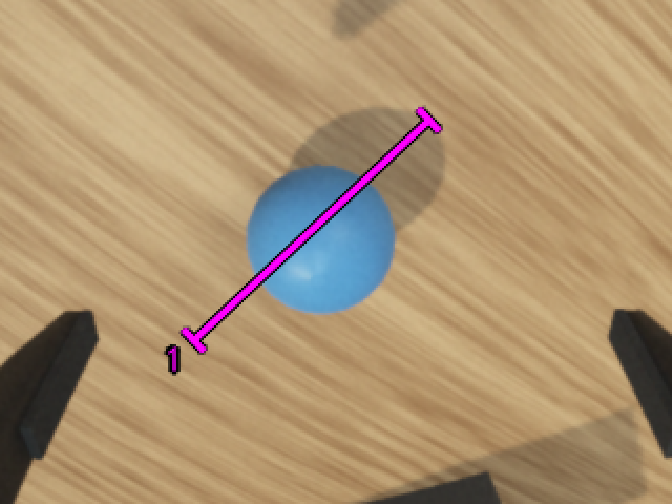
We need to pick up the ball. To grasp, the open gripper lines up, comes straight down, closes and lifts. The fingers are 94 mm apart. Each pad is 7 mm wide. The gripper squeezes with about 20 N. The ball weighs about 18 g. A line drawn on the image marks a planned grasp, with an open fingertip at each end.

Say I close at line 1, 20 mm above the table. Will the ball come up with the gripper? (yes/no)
yes
